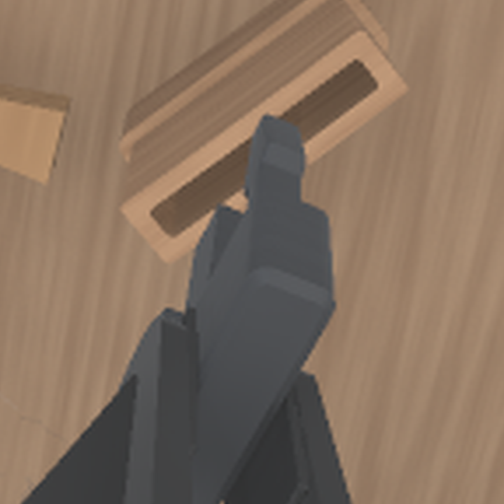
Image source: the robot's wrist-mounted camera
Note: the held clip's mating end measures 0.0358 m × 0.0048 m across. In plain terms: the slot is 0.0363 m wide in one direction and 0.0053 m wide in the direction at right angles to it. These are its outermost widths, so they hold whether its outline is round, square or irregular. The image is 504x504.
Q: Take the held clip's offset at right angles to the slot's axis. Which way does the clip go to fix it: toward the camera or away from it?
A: Toward the camera, 2.3 mm.
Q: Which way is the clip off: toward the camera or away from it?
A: Away from the camera, 2.3 mm.
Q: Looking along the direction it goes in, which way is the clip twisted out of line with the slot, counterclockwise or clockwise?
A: It's twisted 28° counterclockwise out of line.
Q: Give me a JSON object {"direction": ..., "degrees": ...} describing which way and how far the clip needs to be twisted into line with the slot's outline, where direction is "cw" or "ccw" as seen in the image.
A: {"direction": "cw", "degrees": 28}
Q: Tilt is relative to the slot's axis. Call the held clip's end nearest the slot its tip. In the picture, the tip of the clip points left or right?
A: right
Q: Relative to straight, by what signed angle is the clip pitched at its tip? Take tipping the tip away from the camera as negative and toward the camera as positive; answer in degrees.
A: +5°
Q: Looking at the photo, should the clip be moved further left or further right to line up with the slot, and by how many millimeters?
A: Further right, 6.0 mm
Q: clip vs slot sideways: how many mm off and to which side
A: 6.0 mm, left
